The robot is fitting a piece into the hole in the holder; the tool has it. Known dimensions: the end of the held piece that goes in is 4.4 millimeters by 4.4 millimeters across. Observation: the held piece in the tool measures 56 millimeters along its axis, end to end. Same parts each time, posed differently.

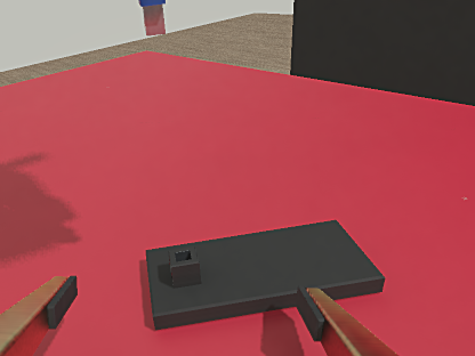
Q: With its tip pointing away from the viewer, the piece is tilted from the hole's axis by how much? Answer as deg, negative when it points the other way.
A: 0

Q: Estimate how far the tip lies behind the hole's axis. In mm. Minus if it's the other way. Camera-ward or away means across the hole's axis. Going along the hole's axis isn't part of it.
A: 0

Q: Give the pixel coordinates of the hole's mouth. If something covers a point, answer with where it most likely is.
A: (183, 255)

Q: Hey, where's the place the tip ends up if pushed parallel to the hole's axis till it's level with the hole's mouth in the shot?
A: (183, 255)

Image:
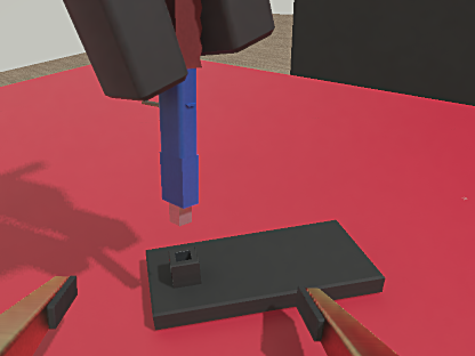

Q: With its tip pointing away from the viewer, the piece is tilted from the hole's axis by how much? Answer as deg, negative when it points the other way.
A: -7

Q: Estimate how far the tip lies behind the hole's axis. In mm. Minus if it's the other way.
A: -10

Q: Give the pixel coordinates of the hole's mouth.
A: (183, 255)

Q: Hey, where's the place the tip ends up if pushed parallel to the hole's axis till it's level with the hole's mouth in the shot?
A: (187, 274)
